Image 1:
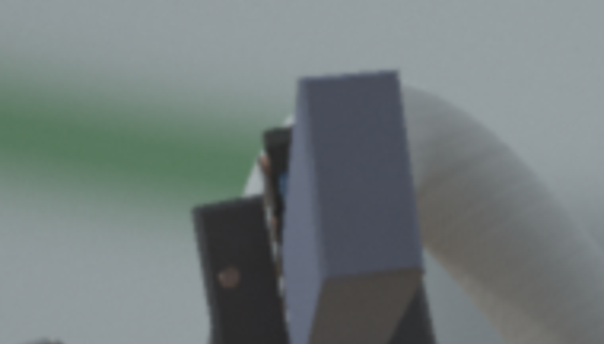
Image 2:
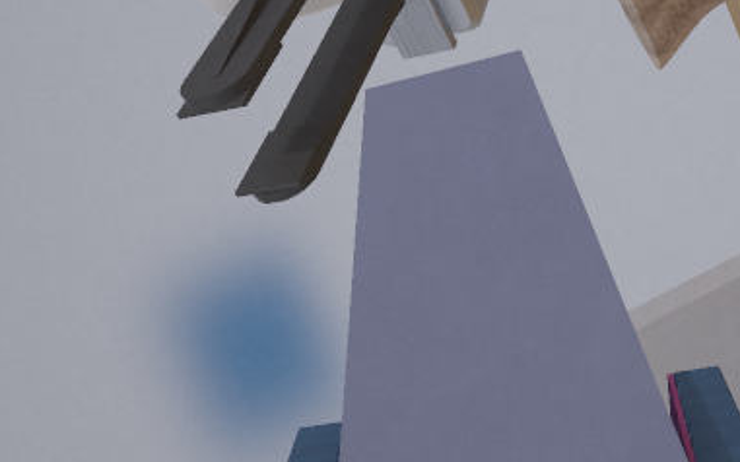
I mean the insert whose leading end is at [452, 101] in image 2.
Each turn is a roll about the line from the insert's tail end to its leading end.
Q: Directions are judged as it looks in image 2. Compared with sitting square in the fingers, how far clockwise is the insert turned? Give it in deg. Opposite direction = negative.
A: -5
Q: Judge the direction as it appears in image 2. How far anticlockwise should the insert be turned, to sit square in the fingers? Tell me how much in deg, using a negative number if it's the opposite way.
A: -5
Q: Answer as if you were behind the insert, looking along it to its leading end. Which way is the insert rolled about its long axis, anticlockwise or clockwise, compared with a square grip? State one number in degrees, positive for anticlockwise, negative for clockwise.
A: 5
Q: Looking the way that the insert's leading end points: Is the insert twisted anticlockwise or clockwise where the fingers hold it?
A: anticlockwise
